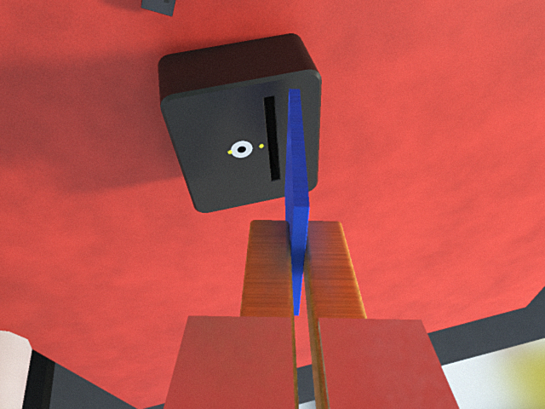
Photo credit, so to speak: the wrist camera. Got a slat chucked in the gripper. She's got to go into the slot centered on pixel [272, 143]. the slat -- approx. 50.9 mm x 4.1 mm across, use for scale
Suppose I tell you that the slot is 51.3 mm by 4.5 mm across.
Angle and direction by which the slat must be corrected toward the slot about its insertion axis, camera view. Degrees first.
5° counterclockwise
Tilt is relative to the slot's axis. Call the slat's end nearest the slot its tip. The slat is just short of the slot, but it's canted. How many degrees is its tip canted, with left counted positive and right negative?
-10°
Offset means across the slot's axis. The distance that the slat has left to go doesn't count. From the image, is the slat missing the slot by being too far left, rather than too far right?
No
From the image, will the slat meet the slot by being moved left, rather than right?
Yes
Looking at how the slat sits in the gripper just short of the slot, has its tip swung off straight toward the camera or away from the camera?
Its tip has swung 11° away from the camera.
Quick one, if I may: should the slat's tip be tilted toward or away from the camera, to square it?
Toward
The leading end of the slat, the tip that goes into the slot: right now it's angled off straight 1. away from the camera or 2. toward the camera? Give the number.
1
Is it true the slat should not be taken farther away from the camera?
No
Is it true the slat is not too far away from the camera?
Yes
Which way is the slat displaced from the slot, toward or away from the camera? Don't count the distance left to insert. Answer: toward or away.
toward
